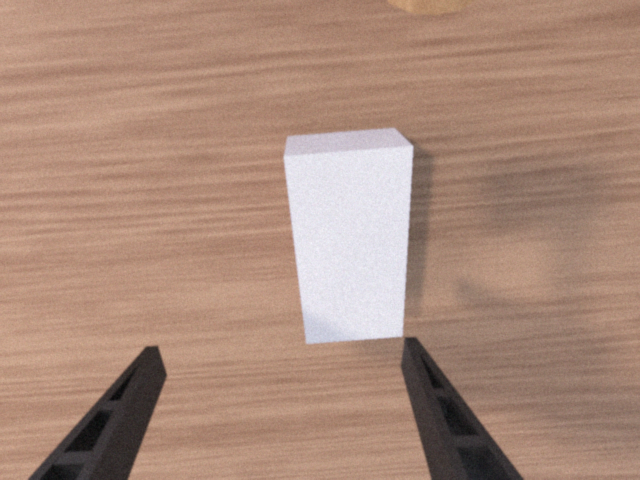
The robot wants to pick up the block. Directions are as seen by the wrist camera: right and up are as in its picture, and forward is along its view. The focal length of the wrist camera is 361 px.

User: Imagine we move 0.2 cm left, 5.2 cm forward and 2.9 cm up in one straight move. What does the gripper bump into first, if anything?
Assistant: The block

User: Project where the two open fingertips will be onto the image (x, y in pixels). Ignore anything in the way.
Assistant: (206, 261) and (372, 257)
